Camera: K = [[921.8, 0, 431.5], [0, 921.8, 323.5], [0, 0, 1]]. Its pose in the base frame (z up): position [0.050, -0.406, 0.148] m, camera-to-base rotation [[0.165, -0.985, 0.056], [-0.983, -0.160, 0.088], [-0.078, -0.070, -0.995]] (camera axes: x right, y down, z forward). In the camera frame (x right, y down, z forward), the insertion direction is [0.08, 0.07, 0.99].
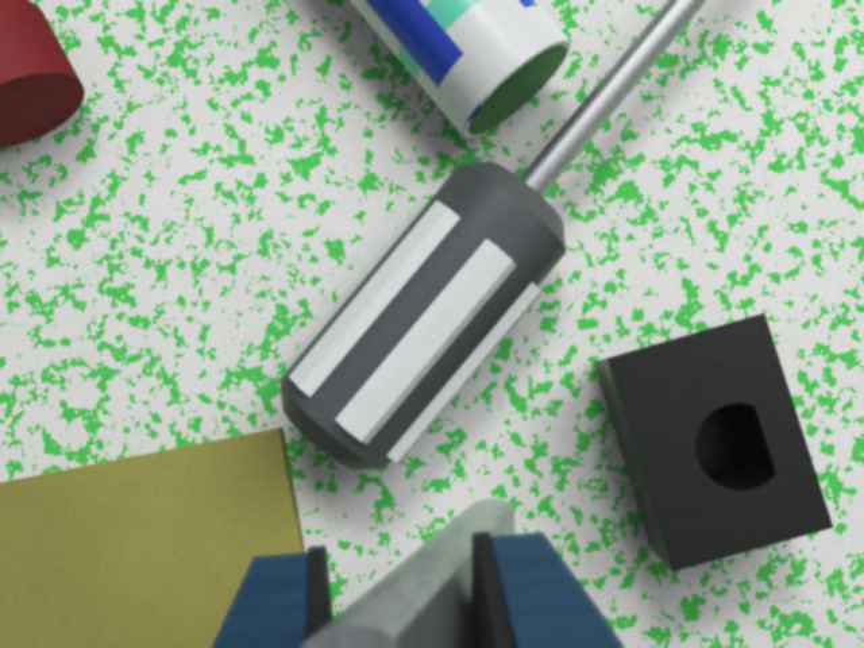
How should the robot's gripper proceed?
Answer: Tilt the held D-shaped peg's back end 8 degrees right, pivoting on its tip. Twist it 12 degrees counterclockwise, as seen from its back end. Move the held D-shaped peg 33.3 mm right and 12.2 mm up in the image. Then guide it straight in.

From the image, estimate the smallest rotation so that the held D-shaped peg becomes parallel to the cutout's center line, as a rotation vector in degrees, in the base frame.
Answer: [8, 3, 0]

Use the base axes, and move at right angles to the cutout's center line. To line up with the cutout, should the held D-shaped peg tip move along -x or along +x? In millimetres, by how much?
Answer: +x, 17.6 mm

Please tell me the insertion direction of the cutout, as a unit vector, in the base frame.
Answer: [0.00, 0.00, -1.00]

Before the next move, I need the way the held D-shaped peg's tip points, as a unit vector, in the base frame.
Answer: [0.05, -0.13, -0.99]
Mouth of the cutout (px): (739, 446)
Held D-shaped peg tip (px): (493, 539)
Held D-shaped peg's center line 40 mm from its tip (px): (427, 618)

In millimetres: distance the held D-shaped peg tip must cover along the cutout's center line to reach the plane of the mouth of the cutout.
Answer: Can't tell exactly when looking along the axis: probably 0 to 11 mm. A side view would help.
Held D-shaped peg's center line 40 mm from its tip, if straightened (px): (488, 611)
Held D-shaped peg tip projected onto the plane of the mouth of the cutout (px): (493, 535)
